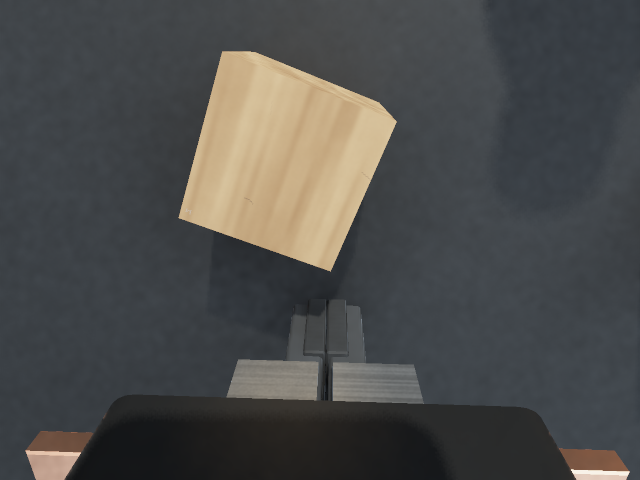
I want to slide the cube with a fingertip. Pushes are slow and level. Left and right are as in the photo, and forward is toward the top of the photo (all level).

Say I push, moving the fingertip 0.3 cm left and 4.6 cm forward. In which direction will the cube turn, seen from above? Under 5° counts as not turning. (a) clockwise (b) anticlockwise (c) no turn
b

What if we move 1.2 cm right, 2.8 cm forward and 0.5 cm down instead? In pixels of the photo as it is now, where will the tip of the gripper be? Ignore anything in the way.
[363, 242]

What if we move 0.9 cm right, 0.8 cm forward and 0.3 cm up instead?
[353, 311]

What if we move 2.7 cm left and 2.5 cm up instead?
[231, 375]
